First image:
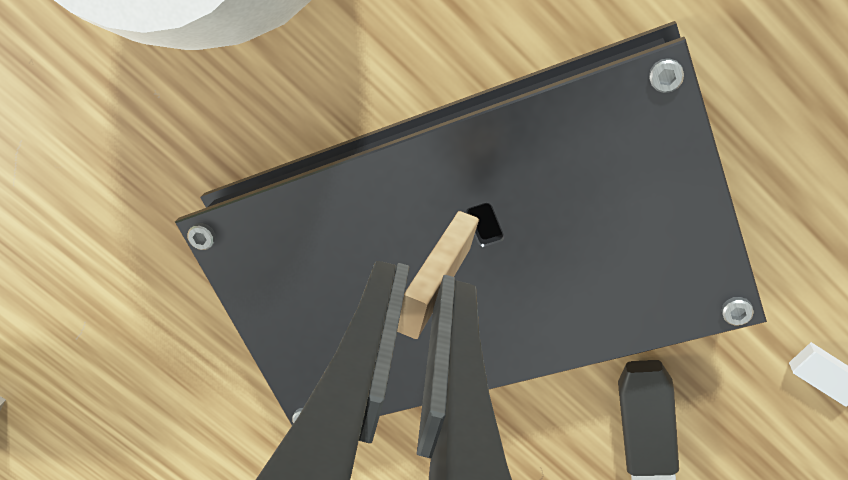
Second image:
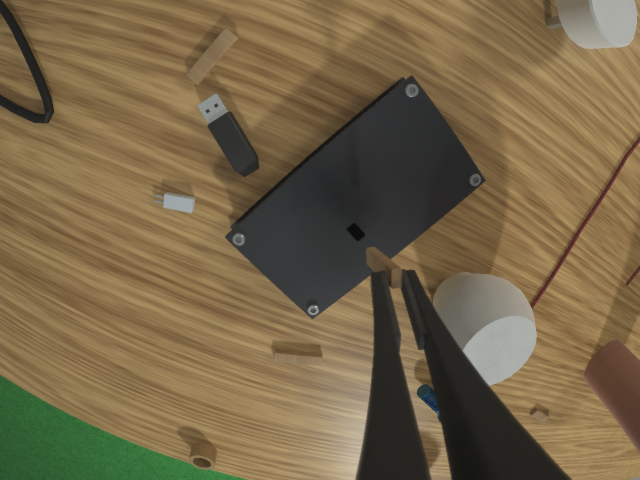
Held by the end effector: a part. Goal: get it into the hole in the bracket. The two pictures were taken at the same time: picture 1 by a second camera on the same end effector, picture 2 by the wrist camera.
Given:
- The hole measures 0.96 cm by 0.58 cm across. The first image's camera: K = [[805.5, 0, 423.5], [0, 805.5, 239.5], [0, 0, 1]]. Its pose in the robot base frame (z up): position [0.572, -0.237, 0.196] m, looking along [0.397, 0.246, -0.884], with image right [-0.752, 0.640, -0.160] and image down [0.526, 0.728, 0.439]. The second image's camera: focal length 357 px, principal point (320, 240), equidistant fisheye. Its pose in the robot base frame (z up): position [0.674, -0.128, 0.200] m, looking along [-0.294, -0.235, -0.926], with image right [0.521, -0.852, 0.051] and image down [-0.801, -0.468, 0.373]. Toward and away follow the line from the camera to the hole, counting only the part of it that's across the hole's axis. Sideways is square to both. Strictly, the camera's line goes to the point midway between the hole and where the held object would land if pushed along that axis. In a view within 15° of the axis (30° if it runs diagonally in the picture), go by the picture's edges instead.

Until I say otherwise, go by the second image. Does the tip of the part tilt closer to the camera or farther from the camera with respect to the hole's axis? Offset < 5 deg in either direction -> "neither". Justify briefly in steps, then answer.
Tip at (370, 255)
30 mm back along its center line: (395, 276)
If it were straight, that would be at (383, 286)
The difference has a component of 3.5 px closer to the camera
At about 2.09 px/mm, that's 3.5 / 2.09 = 1.7 mm
Its rear end leans asin(1.7 / 30) = 3° that way, so its tip points farther from the camera
Answer: neither
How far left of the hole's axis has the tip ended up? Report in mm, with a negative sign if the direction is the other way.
-2.3
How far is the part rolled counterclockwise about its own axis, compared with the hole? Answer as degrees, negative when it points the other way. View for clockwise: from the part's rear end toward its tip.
-37
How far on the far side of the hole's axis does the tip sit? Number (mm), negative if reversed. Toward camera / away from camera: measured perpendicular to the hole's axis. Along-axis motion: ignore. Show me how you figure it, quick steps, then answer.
The second image: tip at (370, 255), hole at (355, 232)
The first image: tip at (463, 231), hole at (484, 224)
Let g be the gap along the axis, d the offset away from the second image's camera, and s the offset to the right in the second image
s ≈ 2.3 mm
In the second image it looks 13.0 mm out along the axis: 0.38 g + 0.92 d - 0.02 s = 13.0
In the first image it looks 2.2 mm out along the axis: 0.43 g - 0.87 d + 0.23 s = 2.2
Solving: g = 17.7 mm, d = 6.9 mm
Answer: 6.9
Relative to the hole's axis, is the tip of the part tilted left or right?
left
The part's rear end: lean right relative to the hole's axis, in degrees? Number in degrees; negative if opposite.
11
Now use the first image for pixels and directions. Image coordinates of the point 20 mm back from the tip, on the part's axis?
(432, 281)
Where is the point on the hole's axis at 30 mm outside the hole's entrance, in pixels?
(470, 289)
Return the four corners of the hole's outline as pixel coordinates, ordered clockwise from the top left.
(465, 210), (489, 202), (504, 239), (480, 246)
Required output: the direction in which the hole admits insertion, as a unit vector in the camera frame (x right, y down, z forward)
[0.16, -0.44, 0.88]
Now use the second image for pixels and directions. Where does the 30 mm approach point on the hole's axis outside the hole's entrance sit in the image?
(365, 256)
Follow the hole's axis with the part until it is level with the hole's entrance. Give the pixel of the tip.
(364, 241)
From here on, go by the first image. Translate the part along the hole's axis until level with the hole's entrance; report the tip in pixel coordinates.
(472, 197)
